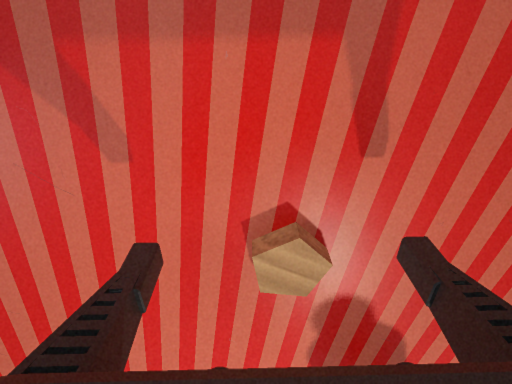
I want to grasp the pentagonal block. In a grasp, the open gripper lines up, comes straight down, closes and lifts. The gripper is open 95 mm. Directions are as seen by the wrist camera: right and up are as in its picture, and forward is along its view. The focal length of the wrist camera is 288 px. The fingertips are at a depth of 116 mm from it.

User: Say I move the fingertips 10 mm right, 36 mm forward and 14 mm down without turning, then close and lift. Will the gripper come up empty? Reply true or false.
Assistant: false

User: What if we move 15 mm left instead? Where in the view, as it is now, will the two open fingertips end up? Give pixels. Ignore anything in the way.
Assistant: (123, 253) and (360, 247)
